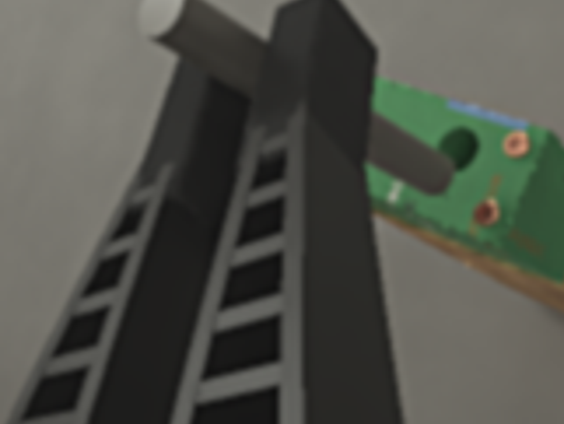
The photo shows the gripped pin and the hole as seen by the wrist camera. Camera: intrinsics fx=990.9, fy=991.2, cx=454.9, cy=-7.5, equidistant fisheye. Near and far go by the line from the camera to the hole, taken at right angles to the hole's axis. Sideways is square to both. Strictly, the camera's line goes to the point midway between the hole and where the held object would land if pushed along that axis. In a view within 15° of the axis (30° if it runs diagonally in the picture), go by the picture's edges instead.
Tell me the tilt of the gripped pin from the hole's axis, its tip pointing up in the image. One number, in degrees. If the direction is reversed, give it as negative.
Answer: 2.1
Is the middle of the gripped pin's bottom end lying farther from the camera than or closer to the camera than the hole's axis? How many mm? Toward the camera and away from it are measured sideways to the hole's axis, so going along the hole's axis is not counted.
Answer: Closer, 6 mm
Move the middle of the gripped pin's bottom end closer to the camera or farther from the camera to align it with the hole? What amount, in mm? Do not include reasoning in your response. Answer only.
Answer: Farther, 6 mm
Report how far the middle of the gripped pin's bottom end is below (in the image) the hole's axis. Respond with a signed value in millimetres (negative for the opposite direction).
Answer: 7
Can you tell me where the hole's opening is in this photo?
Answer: (457, 149)
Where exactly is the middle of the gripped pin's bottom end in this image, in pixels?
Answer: (434, 175)
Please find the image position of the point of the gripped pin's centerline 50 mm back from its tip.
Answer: (286, 86)
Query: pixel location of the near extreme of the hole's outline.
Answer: (474, 160)
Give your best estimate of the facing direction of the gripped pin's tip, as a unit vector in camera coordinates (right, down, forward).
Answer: [0.49, 0.44, 0.76]
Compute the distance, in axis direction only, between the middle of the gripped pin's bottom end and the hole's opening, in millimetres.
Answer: 10 mm
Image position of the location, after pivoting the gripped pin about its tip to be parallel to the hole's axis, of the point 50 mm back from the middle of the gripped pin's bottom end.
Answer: (291, 76)
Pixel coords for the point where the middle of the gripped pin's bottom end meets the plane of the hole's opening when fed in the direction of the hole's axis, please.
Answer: (457, 189)
